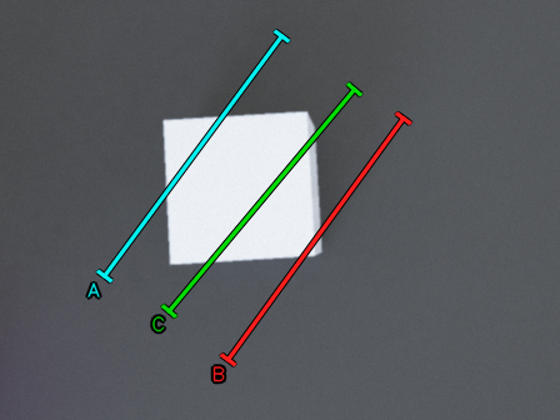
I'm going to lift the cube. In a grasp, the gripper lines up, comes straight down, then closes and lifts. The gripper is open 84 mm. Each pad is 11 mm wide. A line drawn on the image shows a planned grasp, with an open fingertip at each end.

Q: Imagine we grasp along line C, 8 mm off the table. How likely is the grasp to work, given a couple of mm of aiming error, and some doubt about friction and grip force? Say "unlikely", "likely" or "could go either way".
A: likely
